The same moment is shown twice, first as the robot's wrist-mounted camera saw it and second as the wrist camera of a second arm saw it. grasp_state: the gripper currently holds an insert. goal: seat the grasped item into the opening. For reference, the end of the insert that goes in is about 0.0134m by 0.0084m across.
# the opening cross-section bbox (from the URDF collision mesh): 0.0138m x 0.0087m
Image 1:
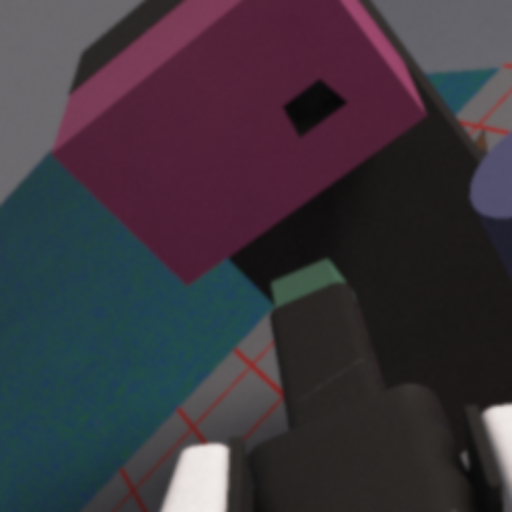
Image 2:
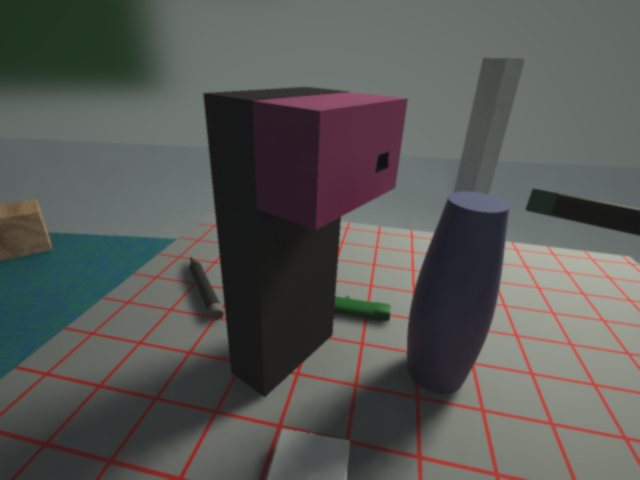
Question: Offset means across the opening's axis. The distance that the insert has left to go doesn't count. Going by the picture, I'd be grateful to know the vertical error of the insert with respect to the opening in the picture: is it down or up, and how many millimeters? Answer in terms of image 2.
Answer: Down, 1.9 mm
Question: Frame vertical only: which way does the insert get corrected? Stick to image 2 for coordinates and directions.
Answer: Toward the top
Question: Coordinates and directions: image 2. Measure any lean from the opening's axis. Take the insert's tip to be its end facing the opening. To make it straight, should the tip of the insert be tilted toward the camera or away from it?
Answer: The tip should be tilted 3° away from the camera.
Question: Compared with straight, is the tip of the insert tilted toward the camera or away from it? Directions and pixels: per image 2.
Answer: The tip is tilted 3° toward the camera.
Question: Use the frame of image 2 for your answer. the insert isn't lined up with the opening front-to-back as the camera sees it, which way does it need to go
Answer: back, away from the camera
